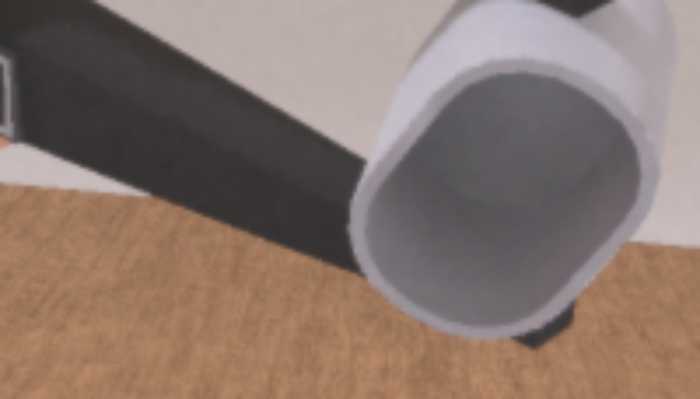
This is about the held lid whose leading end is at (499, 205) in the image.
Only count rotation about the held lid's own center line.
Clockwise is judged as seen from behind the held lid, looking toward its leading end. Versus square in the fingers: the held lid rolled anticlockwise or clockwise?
Anticlockwise
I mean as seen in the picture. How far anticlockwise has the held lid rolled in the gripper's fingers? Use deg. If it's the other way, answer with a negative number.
-29.0
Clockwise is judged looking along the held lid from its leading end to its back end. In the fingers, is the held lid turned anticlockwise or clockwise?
Clockwise
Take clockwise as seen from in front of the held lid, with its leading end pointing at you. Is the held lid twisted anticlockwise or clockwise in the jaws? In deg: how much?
Clockwise, 29.0°
